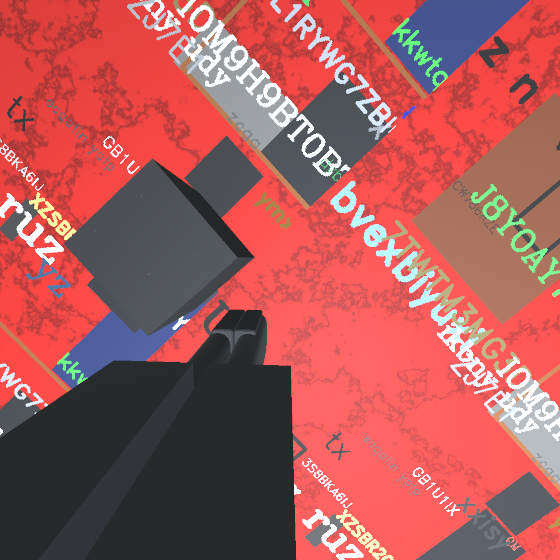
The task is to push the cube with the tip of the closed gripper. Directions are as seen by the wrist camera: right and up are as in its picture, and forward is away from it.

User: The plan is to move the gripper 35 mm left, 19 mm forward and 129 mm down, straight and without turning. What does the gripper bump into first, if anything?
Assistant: Nothing

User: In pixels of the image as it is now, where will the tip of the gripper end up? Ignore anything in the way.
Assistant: [191, 541]

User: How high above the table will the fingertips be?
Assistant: 46 mm

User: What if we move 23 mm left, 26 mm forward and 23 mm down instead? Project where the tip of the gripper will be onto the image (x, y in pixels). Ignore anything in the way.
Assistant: [215, 361]

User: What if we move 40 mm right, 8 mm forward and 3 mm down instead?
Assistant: [320, 337]

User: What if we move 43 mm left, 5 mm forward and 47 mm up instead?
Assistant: [166, 244]

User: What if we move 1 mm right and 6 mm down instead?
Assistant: [246, 345]

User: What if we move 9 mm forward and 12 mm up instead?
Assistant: [248, 308]

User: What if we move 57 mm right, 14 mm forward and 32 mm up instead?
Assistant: [348, 273]

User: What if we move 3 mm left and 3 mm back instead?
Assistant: [238, 335]

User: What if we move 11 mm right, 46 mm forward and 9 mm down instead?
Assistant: [271, 332]
